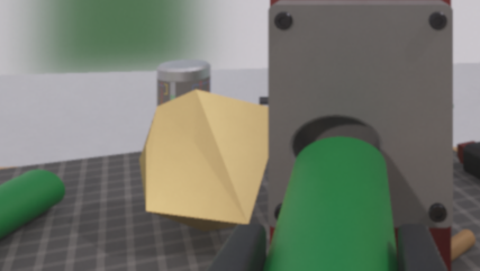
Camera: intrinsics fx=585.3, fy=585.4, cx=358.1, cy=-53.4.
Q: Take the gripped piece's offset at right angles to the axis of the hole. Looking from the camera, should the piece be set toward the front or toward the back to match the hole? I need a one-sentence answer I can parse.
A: It should be set toward the front.

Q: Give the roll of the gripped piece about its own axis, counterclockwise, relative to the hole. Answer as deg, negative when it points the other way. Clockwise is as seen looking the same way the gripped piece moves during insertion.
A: 0
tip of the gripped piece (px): (340, 168)
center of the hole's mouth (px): (336, 148)
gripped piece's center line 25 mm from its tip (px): (337, 201)
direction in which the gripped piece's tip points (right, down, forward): [0.00, 0.00, 1.00]
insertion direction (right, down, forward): [0.00, 0.00, 1.00]
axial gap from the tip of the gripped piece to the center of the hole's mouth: 11.7 mm
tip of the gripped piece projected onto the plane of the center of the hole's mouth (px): (341, 155)
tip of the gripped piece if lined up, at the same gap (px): (334, 160)
